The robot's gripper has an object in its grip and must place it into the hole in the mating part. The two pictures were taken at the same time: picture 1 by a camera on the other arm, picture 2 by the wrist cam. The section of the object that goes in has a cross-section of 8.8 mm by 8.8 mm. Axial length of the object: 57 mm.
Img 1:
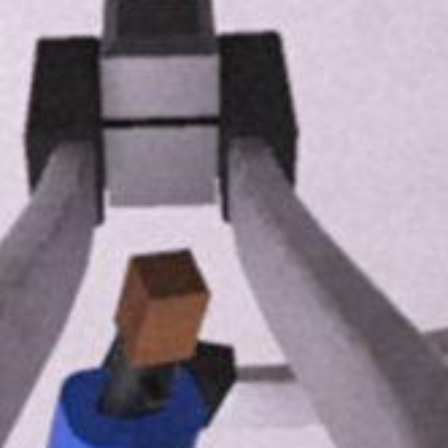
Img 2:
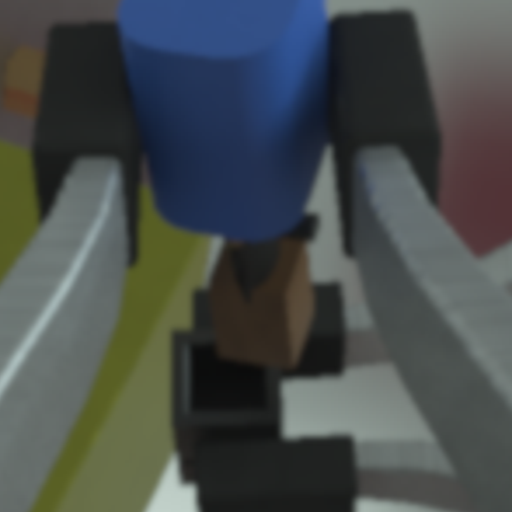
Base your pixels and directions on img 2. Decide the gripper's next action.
Swing the object's tail end 4° right and 11° towards the camera, pivoting on its tip. Turn it 18° counterclockwise, as seen from its tail end. Shift the object 5.0 mm left and 0.9 mm away from the camera. Then guide it straight in.

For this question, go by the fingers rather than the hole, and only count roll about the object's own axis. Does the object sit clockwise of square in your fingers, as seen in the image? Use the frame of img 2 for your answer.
Yes

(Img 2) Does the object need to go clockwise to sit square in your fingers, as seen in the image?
No

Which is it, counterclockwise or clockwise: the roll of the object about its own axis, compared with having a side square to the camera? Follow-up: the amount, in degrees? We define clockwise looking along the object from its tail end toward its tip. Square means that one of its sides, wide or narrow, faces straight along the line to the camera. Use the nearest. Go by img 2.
22° clockwise

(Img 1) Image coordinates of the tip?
(170, 273)

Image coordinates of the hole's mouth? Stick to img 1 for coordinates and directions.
(161, 173)

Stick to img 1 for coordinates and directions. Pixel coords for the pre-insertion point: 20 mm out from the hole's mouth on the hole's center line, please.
(164, 278)

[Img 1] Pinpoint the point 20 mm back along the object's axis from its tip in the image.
(145, 359)

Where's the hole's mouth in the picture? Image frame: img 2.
(226, 375)

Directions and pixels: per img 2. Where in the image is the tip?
(267, 335)

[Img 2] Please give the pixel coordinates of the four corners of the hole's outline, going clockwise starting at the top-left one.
(187, 343), (263, 340), (266, 408), (188, 410)

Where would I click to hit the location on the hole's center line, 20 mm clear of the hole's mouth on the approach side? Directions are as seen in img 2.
(222, 308)

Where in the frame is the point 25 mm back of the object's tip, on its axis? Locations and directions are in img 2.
(250, 200)

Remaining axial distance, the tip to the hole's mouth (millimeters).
14.0 mm

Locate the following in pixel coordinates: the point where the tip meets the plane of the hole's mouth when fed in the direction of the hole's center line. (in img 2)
(267, 380)

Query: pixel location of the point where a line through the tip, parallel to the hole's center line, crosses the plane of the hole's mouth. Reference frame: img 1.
(169, 197)

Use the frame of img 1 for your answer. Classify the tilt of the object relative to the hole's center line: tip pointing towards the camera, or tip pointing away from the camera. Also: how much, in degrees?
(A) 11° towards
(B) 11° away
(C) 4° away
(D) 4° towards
D

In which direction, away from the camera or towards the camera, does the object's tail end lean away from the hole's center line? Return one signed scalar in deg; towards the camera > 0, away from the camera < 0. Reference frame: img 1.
-4
